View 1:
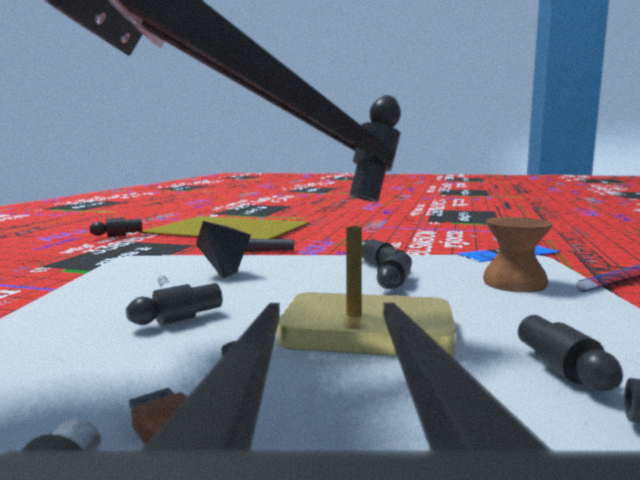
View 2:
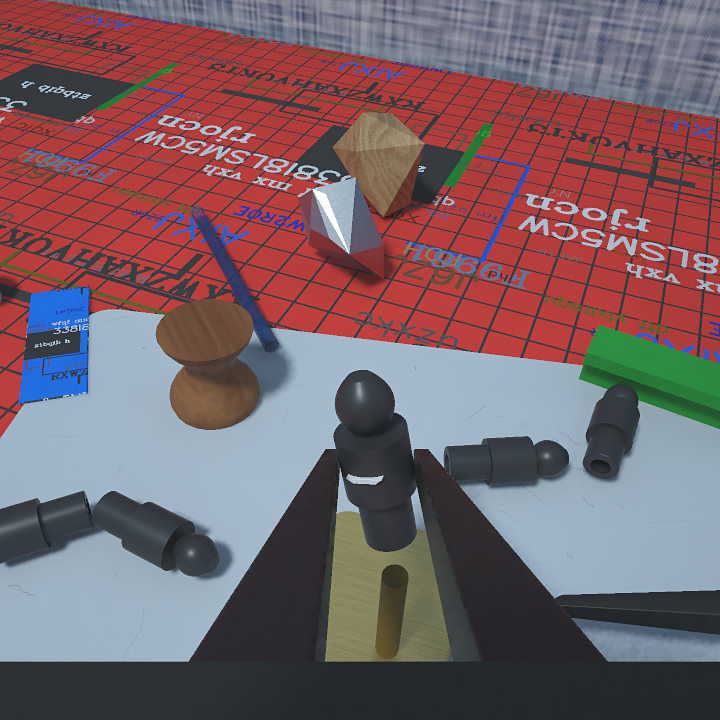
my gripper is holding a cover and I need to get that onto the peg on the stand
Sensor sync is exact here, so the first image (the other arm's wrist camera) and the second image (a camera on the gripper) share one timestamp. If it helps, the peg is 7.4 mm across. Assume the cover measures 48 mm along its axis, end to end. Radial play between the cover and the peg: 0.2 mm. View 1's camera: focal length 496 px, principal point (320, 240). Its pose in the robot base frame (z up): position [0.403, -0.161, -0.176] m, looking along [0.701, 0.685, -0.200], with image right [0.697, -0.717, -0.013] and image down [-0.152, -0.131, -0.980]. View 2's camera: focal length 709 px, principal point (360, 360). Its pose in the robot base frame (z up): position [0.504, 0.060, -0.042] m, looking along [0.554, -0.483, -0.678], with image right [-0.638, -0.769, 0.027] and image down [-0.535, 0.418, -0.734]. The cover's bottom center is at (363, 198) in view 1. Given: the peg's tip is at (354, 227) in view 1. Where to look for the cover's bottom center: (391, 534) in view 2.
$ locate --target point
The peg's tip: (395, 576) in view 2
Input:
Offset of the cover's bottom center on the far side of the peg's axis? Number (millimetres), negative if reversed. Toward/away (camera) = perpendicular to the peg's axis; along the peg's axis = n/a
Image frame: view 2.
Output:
4.4
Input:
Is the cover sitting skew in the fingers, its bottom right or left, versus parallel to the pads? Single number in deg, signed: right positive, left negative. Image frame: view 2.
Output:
10
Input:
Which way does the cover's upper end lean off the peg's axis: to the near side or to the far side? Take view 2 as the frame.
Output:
Far side
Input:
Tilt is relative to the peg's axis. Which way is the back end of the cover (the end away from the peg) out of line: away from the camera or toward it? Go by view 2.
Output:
Away from the camera
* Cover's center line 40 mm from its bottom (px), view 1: (384, 114)
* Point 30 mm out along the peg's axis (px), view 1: (354, 160)
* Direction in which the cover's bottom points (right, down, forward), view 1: [-0.25, 0.97, -0.04]
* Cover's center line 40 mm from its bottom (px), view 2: (365, 404)
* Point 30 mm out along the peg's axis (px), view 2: (402, 511)
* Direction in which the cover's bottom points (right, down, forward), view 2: [0.18, 0.88, 0.43]
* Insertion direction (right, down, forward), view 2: [-0.03, 0.73, 0.68]
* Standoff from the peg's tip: 12.9 mm
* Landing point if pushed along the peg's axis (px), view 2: (388, 561)
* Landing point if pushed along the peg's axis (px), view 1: (363, 226)
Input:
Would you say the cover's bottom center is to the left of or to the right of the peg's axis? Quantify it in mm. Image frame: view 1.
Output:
Right, 4.3 mm
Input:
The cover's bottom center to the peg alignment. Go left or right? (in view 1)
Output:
Left
